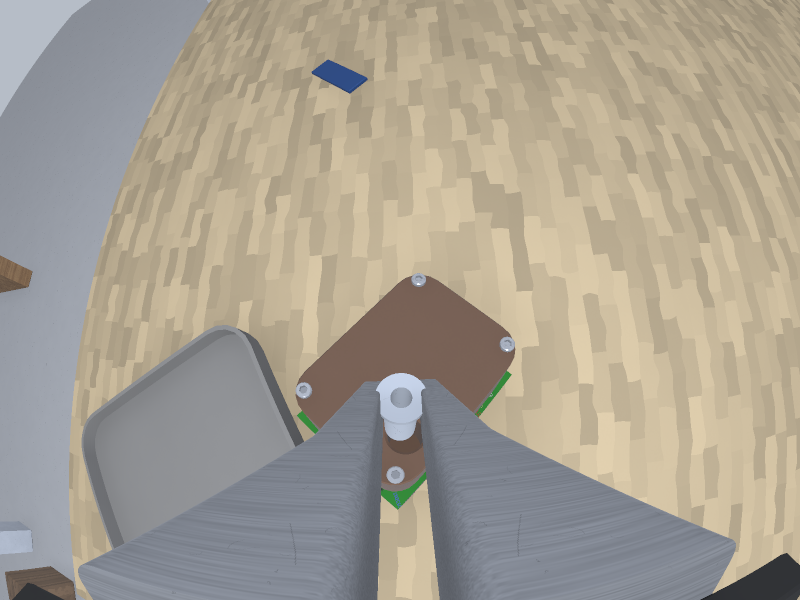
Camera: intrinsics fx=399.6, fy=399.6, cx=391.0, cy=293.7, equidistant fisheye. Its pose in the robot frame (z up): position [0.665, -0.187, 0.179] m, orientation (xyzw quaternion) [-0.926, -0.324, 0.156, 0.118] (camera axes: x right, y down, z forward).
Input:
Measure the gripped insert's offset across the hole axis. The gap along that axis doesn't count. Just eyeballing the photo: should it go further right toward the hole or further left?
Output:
It should go further right.
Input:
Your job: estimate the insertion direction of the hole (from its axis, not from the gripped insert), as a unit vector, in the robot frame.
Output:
[0.00, -0.29, -0.96]
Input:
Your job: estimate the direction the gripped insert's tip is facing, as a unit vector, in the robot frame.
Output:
[0.00, -0.30, -0.95]
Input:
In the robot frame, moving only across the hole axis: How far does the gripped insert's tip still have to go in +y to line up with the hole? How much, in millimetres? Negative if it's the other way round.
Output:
1
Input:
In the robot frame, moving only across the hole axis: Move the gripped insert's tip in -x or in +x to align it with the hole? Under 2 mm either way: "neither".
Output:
neither
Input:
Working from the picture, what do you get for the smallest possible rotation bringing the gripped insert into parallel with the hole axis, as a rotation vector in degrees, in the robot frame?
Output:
[1, 0, 0]
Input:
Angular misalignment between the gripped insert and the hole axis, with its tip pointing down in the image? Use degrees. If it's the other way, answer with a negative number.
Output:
0
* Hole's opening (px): [405, 434]
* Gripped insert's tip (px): [399, 425]
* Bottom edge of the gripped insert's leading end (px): [400, 440]
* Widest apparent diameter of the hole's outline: 37 px
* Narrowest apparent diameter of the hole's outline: 35 px
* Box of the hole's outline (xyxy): [387, 416, 424, 451]
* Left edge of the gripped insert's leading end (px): [384, 426]
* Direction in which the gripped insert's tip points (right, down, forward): [0.01, 0.53, 0.85]
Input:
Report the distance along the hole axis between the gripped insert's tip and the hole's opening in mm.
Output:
Can't tell exactly when looking along the axis: about 9 to 24 mm. A side view would settle it.
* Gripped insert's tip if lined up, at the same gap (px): [406, 426]
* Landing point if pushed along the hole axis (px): [399, 433]
